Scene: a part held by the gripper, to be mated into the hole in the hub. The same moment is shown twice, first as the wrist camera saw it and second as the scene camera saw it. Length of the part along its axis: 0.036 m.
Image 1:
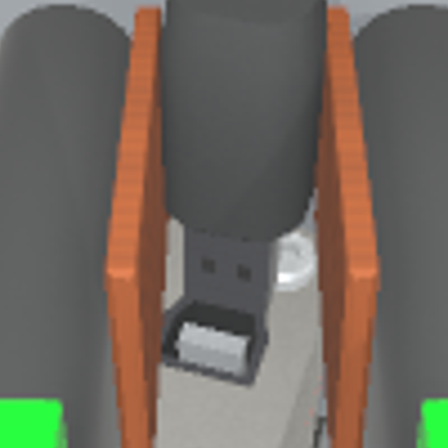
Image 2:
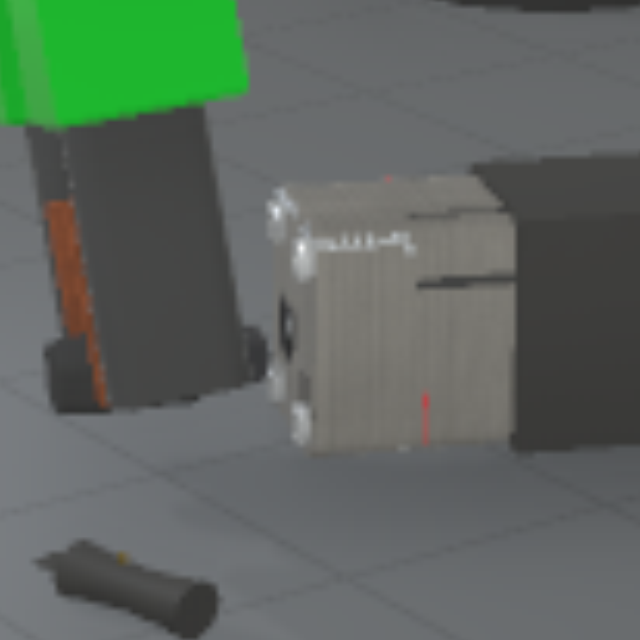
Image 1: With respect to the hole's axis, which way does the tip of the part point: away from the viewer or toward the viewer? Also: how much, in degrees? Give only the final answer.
2 deg toward
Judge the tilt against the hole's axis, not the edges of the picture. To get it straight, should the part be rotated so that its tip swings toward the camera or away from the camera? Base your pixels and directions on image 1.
Away from the camera
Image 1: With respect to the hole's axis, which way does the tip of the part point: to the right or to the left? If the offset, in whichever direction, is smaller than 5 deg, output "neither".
neither
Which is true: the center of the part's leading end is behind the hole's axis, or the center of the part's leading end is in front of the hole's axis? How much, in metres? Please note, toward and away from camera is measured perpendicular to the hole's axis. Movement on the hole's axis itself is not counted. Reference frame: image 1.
0.0037 m behind
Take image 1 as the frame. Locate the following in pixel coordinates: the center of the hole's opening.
(213, 334)
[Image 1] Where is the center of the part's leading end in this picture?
(235, 281)
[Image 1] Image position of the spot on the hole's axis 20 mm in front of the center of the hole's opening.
(216, 194)
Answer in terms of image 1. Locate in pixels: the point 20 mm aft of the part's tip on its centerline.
(241, 127)
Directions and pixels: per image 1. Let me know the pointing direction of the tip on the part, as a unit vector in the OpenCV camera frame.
[-0.03, 0.81, 0.59]
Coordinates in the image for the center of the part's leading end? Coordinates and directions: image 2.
(263, 353)
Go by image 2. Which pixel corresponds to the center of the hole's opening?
(286, 330)
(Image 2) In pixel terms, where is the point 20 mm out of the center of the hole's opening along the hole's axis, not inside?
(167, 339)
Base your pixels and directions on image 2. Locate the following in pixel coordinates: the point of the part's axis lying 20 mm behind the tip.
(145, 367)
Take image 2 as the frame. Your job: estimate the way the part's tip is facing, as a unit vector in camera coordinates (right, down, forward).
[0.97, -0.11, 0.23]
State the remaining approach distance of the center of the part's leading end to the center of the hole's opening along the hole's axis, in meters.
0.0037 m
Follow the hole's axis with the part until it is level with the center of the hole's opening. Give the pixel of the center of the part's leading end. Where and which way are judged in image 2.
(285, 352)
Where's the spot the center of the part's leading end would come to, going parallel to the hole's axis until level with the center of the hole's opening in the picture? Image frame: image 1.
(233, 305)
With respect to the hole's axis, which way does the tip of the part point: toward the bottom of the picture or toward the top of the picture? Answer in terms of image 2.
up
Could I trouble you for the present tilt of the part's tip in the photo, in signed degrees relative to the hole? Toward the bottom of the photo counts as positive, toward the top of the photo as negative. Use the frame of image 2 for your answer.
-2°
